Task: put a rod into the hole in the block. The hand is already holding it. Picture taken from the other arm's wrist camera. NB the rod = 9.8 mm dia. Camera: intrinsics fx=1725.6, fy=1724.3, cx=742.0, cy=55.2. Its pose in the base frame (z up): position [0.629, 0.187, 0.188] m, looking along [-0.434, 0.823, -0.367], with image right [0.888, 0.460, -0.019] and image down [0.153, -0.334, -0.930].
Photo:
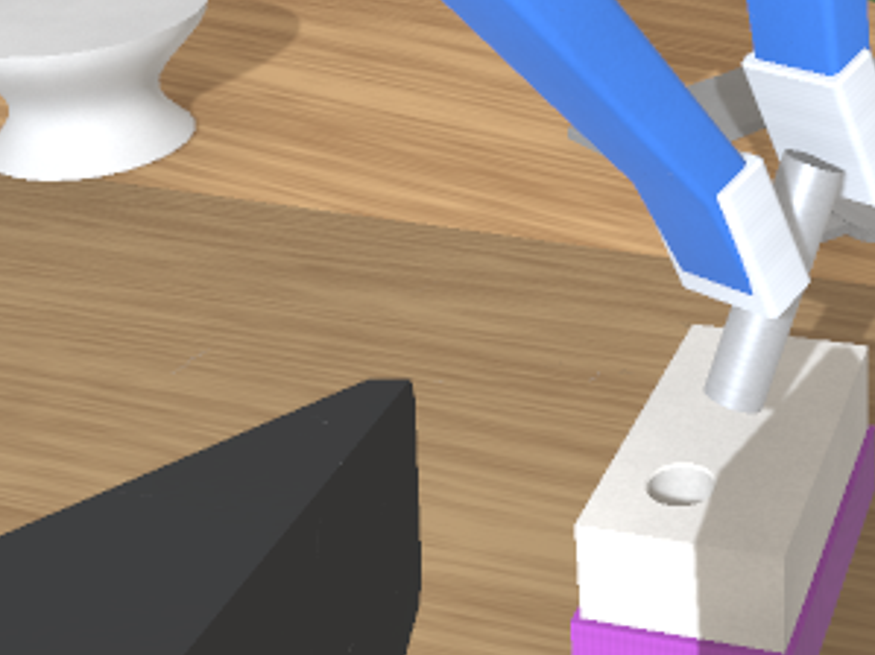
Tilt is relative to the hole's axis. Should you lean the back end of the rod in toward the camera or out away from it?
toward

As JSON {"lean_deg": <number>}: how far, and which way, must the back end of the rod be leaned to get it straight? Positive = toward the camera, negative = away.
{"lean_deg": 13}

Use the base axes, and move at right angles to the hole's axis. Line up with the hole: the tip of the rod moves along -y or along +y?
-y

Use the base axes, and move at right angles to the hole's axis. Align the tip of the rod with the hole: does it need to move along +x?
No

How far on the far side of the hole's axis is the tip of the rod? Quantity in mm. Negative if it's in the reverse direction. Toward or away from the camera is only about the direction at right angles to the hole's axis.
+9

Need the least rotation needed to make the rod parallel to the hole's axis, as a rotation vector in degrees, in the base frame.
[21, -11, 0]

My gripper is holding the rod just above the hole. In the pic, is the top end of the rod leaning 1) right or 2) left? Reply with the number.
1

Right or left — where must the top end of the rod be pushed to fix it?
It must be pushed to the left.

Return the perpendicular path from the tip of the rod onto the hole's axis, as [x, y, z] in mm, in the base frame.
[-2.9, -12.1, 0.0]

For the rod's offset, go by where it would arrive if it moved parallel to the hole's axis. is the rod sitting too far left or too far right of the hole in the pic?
too far right

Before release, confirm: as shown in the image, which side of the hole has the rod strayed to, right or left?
Right

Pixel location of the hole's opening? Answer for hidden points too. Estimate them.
(680, 484)

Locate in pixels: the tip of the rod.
(733, 399)

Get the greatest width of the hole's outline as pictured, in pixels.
67 px

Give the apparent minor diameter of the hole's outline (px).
39 px

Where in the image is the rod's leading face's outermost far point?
(729, 387)

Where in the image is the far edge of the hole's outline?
(680, 464)

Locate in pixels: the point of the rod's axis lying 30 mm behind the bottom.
(794, 220)

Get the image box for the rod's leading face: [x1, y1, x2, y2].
[703, 385, 762, 413]

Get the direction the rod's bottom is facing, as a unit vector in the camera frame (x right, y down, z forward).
[-0.31, 0.94, 0.13]

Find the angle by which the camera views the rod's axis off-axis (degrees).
72°

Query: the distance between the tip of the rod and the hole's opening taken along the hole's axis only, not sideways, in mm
9 mm

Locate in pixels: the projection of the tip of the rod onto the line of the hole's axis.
(678, 434)

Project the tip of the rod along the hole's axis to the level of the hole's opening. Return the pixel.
(734, 448)
